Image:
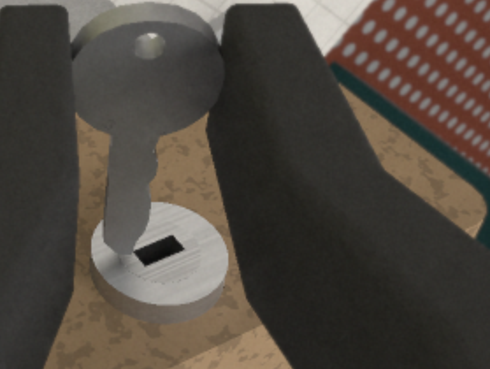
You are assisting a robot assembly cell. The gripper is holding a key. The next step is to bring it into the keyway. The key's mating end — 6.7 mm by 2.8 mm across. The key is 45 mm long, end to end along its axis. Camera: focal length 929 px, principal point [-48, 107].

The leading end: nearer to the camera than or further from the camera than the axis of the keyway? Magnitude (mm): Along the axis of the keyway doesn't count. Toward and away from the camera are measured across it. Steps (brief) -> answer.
Leading end at [124, 247], keyway at [158, 250]
Gap along the axis ≈ 1.6 mm
Pushed straight in, it lands at [123, 254]
Its miss has a component of 9.5 px nearer to the camera
Scale that way ≈ 4.93 px/mm
Offset = 9.5 / 4.93 = 1.9 mm
Answer: Nearer, 1.9 mm
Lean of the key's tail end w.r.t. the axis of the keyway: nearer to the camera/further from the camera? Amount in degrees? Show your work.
If it were straight, the key would be seen about 41° from end-on
It's seen about 39° from end-on
Its tail end leans 41 - 39 = 2° nearer to the camera, so its leading end points further from the camera
Answer: Nearer, 2°
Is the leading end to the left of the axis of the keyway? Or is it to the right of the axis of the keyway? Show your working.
Leading end at [124, 247], keyway at [158, 250]
Gap along the axis ≈ 1.6 mm
Pushed straight in, it lands at [123, 254]
Its miss has a component of 34.8 px to the left
Scale that way ≈ 6.65 px/mm
Offset = 34.8 / 6.65 = 5.2 mm
Answer: Left
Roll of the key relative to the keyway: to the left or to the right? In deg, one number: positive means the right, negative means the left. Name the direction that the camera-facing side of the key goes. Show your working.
Across its leading end, its midline runs from [117, 247] to [130, 247]
Matched to the keyway, that would run from [118, 250] to [129, 245]
So it's rolled about 28° to the left
Answer: -28
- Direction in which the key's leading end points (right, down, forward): [0.05, 0.74, 0.67]
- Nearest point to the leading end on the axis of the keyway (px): [159, 243]
